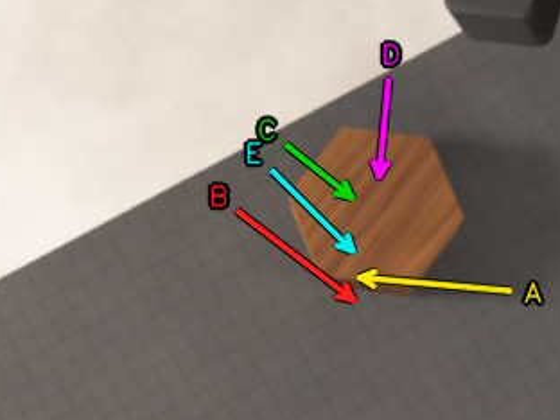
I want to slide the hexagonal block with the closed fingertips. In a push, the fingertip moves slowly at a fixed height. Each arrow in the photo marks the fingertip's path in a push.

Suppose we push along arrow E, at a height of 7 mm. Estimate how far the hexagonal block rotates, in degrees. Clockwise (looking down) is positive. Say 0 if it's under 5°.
-37
